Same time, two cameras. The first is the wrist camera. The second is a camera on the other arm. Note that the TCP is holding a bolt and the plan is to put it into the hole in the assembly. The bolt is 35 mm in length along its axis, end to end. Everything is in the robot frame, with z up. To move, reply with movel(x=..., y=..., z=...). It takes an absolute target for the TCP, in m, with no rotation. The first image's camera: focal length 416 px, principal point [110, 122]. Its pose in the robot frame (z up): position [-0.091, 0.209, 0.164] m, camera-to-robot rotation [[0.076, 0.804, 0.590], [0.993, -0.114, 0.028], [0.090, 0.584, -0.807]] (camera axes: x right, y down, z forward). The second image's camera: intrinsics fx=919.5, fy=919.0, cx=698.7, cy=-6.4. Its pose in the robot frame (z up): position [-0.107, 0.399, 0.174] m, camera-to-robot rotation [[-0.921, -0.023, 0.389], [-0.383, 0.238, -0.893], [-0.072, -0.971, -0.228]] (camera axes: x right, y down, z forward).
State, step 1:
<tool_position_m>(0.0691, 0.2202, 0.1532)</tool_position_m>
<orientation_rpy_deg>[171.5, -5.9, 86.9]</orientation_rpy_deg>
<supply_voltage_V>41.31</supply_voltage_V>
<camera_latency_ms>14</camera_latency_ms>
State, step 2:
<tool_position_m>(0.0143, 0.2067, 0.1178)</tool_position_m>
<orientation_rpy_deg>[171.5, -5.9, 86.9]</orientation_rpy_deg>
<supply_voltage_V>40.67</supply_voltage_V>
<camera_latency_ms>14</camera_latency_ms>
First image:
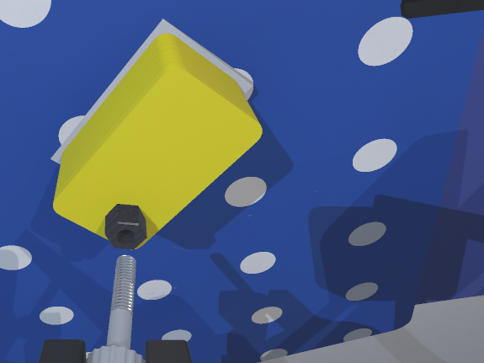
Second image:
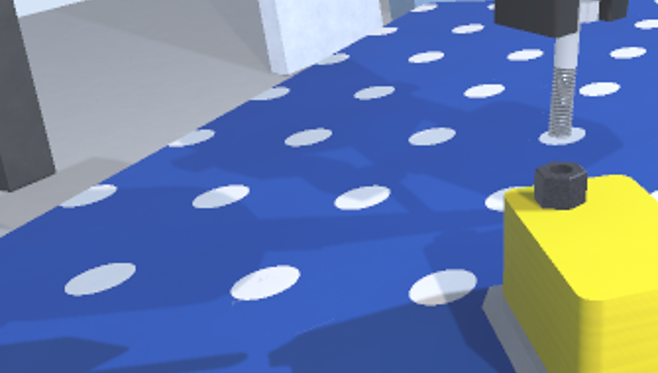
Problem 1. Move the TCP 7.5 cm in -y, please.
movel(x=0.0143, y=0.1317, z=0.1178)
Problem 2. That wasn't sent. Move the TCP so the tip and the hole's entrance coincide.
movel(x=0.0144, y=0.2076, z=0.1089)
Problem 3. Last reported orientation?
[171.5, -5.9, 86.9]
